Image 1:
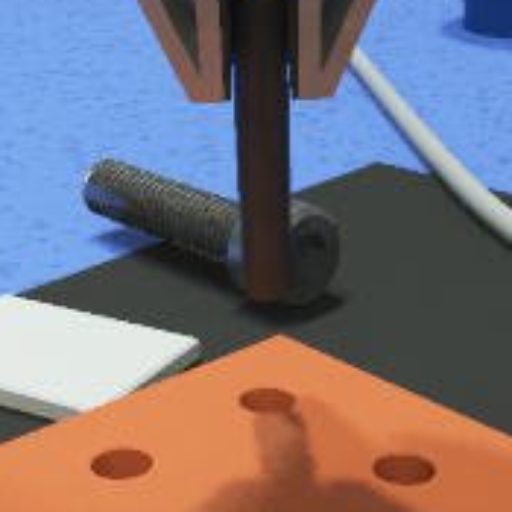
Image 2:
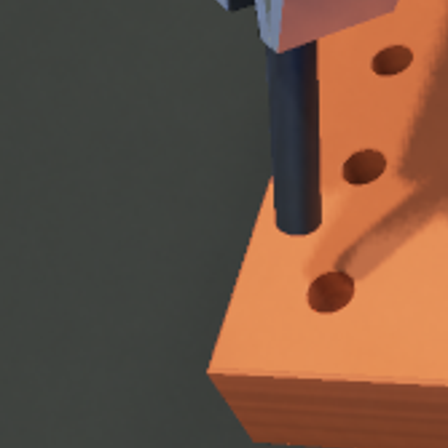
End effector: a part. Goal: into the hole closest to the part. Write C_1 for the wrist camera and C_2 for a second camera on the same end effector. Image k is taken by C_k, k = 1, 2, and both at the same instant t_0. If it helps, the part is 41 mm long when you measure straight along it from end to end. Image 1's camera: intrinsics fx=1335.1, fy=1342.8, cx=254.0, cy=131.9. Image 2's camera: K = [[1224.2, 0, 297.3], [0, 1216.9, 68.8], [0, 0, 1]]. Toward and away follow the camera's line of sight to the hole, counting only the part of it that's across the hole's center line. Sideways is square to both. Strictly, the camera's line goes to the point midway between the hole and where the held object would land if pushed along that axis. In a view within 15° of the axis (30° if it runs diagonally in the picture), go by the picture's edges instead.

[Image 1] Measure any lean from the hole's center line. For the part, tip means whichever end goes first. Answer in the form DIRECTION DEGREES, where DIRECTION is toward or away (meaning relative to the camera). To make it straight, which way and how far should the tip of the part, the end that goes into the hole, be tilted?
toward 19

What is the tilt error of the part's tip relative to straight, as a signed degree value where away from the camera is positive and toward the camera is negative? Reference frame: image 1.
+19°

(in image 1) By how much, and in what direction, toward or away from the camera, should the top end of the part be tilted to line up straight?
19° away from the camera
